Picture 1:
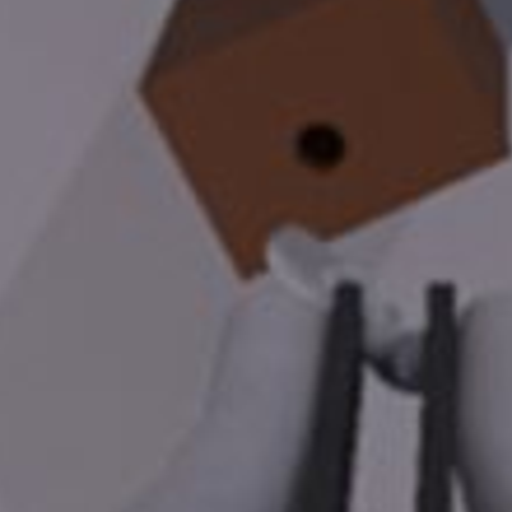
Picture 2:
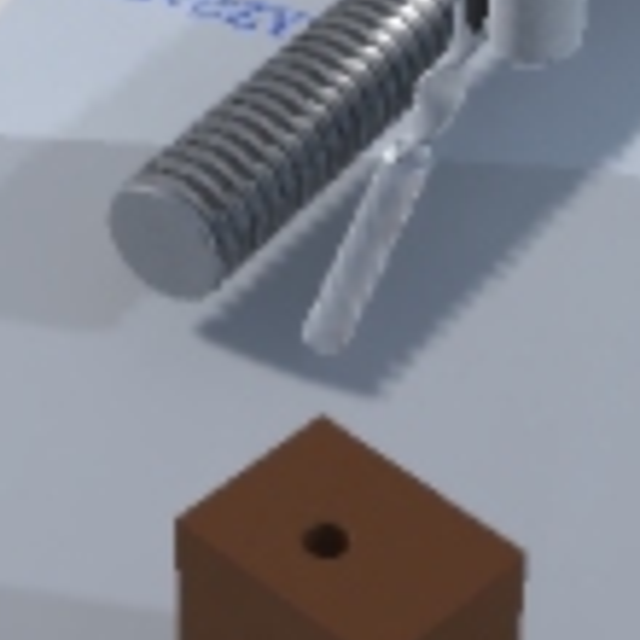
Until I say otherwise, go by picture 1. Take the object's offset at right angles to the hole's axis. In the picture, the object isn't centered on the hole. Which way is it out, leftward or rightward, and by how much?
Leftward, 1 mm
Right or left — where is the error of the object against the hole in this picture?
Left
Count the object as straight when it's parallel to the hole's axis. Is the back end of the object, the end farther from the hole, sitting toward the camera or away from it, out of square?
Toward the camera
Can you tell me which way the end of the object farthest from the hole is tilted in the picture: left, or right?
Right
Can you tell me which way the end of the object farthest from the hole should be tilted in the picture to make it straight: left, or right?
Left
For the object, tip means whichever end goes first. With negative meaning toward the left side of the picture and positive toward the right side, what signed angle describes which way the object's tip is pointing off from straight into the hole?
-8.7°
